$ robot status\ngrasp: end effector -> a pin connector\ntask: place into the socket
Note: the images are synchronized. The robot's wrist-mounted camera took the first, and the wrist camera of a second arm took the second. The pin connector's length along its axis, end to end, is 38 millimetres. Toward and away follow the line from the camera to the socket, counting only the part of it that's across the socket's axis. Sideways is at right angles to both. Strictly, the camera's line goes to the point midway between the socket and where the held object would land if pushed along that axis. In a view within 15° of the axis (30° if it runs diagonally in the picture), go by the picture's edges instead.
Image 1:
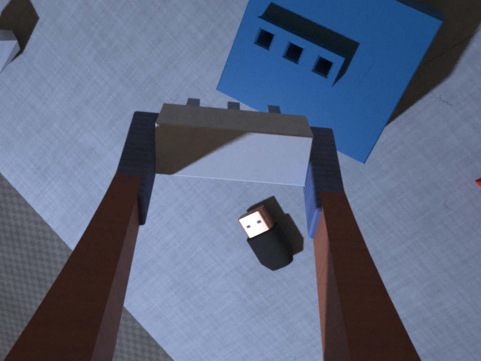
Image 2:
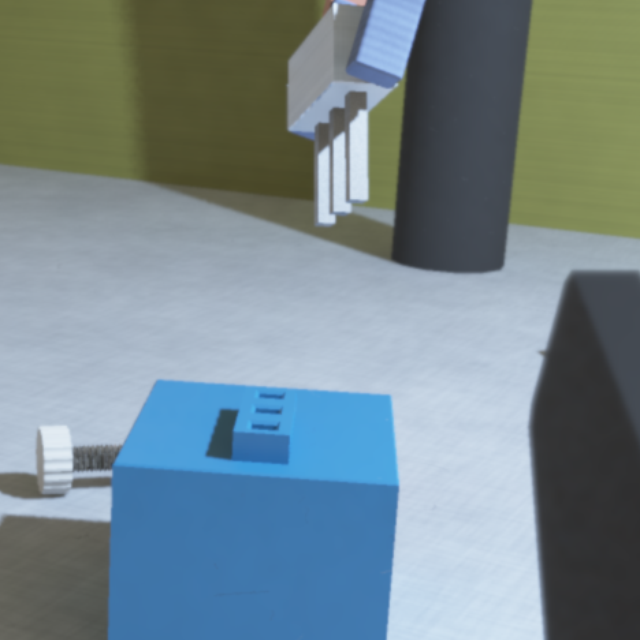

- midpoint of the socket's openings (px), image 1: x=293, y=52
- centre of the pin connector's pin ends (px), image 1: x=233, y=107
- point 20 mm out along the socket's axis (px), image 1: x=278, y=60
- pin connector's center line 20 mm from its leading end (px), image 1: x=233, y=130
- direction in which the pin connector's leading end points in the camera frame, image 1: [-0.01, -0.43, 0.90]
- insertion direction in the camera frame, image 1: [0.34, -0.35, 0.88]
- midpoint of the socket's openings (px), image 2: x=266, y=409
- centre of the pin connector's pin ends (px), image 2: x=339, y=213
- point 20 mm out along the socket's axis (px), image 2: x=271, y=320
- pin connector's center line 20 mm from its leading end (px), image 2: x=339, y=118
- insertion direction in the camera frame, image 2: [-0.05, 0.96, 0.28]
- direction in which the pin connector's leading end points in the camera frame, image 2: [0.00, 1.00, -0.07]
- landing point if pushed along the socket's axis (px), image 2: x=326, y=416
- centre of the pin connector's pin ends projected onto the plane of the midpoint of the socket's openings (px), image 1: x=273, y=81
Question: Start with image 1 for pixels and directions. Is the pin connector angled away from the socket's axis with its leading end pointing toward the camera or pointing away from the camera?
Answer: away
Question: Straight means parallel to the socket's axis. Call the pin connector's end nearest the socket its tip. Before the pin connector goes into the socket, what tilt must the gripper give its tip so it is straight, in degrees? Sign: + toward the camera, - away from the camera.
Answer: +15°
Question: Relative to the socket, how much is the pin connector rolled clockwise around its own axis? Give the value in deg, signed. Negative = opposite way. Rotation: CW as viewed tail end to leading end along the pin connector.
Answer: -16
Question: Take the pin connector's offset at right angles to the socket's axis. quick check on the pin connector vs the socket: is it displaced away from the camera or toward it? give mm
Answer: away from the camera, 12 mm
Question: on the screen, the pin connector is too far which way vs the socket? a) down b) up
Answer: a
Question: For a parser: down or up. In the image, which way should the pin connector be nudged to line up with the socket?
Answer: up
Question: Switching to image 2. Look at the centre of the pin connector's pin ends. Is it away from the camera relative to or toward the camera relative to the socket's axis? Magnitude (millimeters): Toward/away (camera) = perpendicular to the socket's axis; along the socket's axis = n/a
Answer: 3 mm toward
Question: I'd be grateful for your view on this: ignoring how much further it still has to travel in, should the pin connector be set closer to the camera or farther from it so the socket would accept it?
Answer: farther
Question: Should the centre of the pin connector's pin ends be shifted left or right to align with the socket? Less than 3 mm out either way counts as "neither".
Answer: left
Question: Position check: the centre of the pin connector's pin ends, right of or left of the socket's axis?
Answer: right
